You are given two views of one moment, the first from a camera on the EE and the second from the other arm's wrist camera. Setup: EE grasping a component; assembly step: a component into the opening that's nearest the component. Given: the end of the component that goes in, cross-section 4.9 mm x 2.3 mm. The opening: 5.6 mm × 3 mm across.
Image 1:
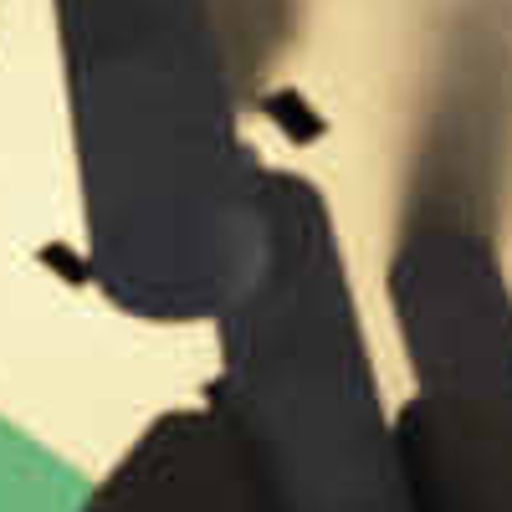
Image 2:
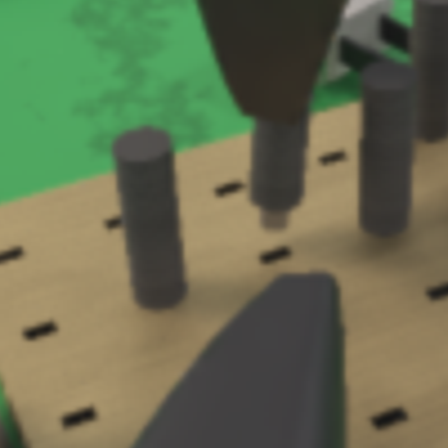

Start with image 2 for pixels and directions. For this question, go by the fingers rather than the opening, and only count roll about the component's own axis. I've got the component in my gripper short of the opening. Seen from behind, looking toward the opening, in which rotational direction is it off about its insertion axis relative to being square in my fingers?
Counter-clockwise
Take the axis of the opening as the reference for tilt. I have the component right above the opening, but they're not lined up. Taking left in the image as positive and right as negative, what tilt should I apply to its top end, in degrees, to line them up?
5.1°
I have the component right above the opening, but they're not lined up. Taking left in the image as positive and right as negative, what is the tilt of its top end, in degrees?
-5.1°
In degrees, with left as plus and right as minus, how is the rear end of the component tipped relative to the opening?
-5.1°
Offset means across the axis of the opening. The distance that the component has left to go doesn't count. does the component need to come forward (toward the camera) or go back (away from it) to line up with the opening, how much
forward, 4 mm
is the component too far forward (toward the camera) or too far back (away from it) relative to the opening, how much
too far back, 4 mm
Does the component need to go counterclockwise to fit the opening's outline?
Yes
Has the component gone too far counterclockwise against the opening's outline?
No
